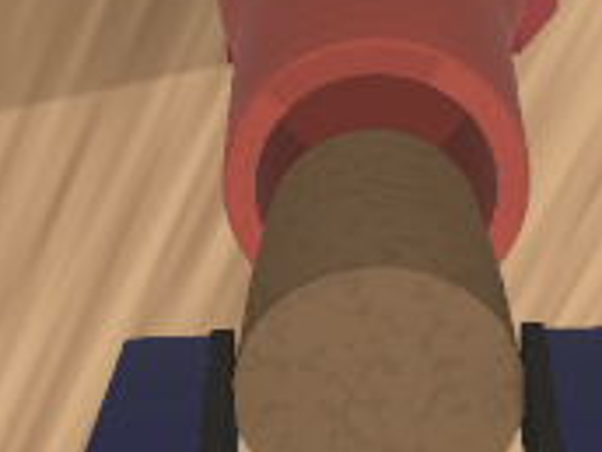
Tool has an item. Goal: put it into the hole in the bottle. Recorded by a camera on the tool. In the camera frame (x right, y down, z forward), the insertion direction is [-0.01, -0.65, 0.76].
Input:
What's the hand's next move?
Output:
It's lined up and straight, so push it straight in.
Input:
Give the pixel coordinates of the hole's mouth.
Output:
(376, 190)
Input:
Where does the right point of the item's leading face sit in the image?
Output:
(479, 225)
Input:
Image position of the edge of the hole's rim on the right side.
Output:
(498, 187)
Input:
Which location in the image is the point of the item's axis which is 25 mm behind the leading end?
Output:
(378, 379)
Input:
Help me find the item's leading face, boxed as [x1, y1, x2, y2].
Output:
[268, 130, 479, 320]
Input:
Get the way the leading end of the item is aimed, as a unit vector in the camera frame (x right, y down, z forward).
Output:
[-0.02, -0.65, 0.76]
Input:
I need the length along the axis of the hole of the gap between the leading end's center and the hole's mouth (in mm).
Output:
7 mm
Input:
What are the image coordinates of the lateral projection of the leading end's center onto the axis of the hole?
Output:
(377, 228)
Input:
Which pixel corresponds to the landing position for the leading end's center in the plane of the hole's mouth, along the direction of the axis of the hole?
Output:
(373, 190)
